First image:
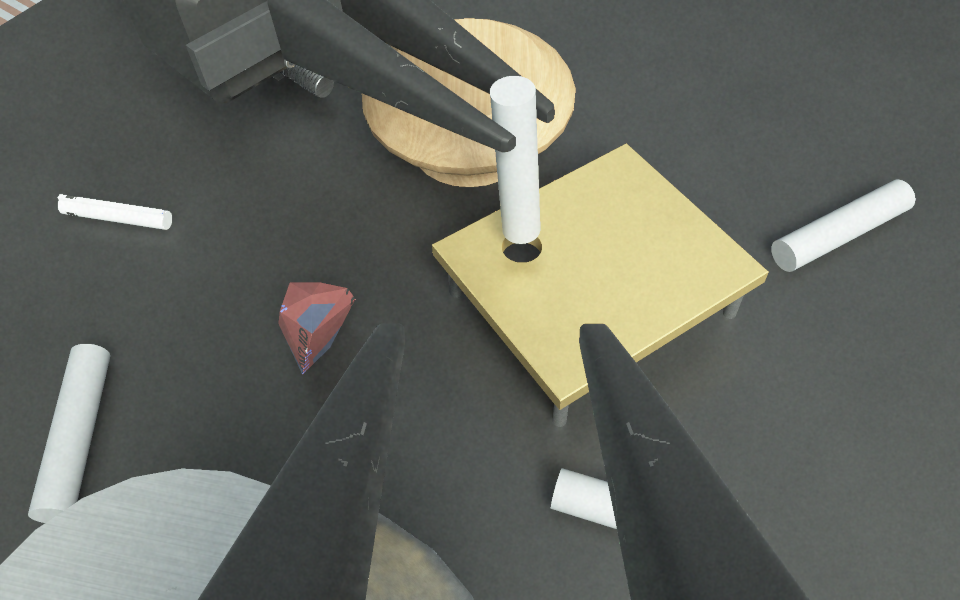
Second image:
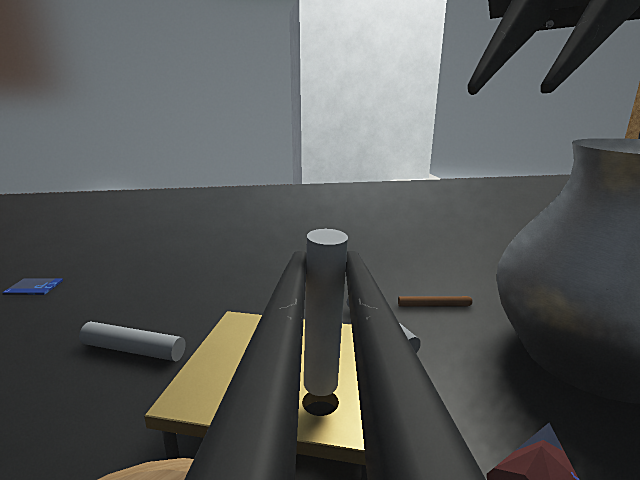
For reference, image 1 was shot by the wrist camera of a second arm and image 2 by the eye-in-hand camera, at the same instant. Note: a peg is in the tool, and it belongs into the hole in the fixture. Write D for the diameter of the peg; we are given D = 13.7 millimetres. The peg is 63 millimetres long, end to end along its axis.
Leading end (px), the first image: [521, 229]
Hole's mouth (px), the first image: [521, 246]
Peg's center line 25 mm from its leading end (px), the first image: [518, 180]
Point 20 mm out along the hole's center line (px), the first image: [522, 210]
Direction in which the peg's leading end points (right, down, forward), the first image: [0.08, 0.59, 0.81]
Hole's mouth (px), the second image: [320, 402]
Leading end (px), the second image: [320, 383]
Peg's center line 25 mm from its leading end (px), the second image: [323, 330]
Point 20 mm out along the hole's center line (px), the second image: [320, 361]
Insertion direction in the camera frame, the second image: [0.00, 0.94, 0.35]
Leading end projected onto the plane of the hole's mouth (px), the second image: [320, 402]
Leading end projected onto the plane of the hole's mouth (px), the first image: [521, 246]
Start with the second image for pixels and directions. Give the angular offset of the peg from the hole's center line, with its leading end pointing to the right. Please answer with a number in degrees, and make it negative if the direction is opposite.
-1.9
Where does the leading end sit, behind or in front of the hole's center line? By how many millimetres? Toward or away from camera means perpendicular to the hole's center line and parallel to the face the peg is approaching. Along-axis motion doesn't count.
0.4 mm in front
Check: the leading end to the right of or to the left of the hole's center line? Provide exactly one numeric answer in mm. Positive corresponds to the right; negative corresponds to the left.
+0.1
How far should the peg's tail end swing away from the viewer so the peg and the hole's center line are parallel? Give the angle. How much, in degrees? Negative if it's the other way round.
+2.6
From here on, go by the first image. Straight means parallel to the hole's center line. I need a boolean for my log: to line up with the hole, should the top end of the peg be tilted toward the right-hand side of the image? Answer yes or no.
yes
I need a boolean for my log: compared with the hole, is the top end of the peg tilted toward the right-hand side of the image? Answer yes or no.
no
